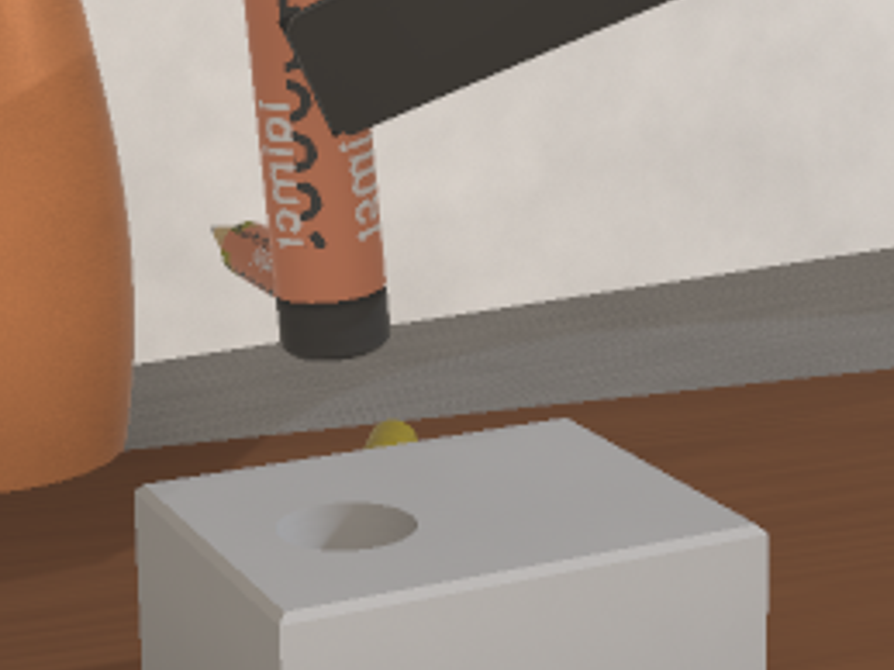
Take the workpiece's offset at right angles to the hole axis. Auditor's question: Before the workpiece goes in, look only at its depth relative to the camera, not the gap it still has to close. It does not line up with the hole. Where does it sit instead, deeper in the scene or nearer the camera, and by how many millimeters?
Deeper in the scene, 3 mm

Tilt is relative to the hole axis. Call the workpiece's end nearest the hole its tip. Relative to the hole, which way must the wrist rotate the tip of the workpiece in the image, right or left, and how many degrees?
Left, 4.1 degrees

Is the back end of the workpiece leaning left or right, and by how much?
Left, 4.1°

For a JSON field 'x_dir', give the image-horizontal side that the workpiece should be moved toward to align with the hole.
right

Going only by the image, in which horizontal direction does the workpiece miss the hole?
Leftward

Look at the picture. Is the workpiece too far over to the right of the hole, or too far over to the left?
left
